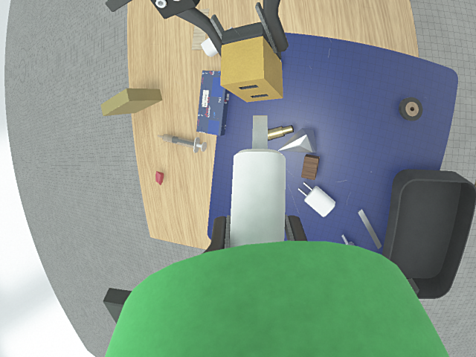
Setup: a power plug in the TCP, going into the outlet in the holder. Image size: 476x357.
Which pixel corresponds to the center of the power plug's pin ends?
(260, 121)
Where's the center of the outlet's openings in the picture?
(254, 91)
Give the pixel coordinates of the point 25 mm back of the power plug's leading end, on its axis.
(259, 173)
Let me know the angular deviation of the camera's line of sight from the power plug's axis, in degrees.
64.6
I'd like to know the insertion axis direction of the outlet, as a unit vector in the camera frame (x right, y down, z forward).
[0.00, -1.00, -0.01]
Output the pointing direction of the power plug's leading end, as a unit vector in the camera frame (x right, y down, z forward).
[0.05, -0.98, 0.21]
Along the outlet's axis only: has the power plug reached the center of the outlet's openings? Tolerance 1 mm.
no
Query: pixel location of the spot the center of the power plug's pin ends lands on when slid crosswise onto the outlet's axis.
(254, 116)
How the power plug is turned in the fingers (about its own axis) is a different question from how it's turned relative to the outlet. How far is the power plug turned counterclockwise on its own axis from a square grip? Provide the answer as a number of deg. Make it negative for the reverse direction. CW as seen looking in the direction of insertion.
6.9
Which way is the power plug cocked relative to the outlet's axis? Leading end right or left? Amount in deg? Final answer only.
1.4° right
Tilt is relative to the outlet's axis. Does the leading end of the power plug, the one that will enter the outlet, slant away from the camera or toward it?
away
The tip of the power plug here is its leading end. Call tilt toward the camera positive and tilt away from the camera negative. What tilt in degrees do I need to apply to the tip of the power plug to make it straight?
+13.0°
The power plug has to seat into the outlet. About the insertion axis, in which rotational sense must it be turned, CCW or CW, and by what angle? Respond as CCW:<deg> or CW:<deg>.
CCW:17.9
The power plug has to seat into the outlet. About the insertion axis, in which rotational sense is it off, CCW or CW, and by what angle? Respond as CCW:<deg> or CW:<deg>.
CW:17.9
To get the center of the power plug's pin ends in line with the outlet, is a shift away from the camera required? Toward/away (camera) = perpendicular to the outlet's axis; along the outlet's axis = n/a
no
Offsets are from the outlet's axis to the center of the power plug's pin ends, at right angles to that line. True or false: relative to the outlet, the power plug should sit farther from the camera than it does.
False
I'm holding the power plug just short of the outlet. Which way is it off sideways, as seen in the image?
Right.
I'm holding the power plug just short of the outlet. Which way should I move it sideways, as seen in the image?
Left.
